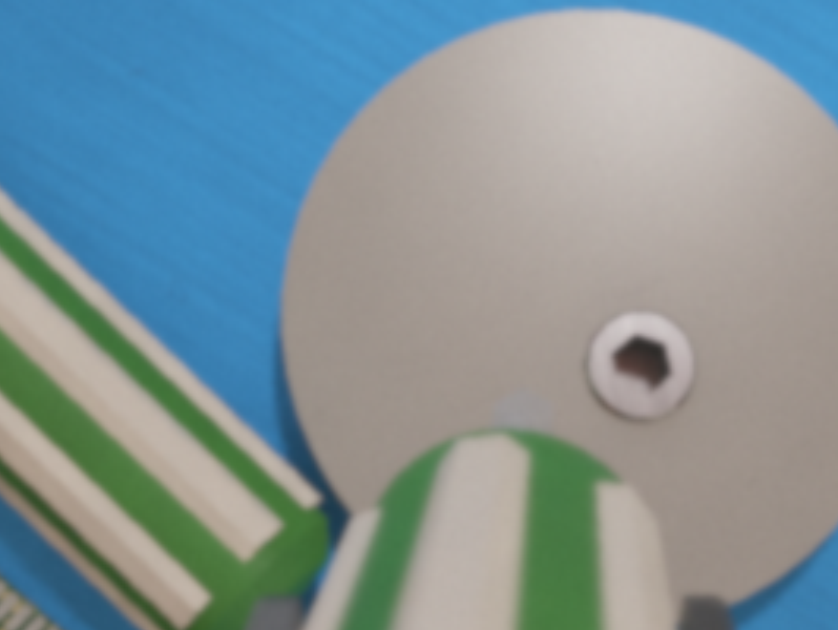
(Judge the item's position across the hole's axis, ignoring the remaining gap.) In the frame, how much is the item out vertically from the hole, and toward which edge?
9.3 mm, toward the bottom edge
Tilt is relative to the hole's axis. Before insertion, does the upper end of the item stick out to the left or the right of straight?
left
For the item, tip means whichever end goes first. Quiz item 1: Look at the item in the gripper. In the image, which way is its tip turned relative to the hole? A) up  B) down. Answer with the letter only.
A
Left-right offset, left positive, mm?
14.3 mm
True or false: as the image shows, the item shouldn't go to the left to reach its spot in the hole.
True
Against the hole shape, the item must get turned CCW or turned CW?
CCW
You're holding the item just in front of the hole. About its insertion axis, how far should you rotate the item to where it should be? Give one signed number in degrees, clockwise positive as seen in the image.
-11°
